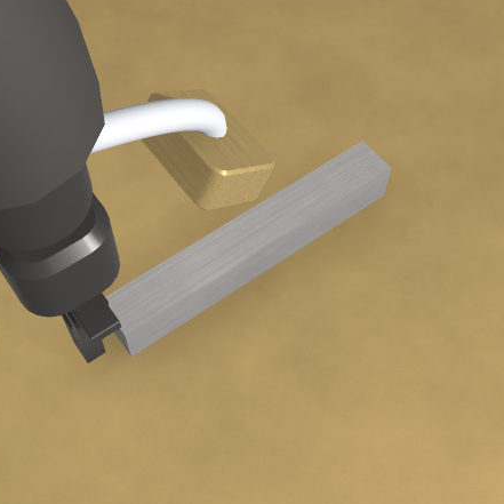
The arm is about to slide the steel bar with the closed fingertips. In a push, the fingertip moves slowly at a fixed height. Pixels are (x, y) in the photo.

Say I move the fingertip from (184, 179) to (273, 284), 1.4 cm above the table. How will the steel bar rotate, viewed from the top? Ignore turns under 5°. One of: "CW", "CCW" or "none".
CCW
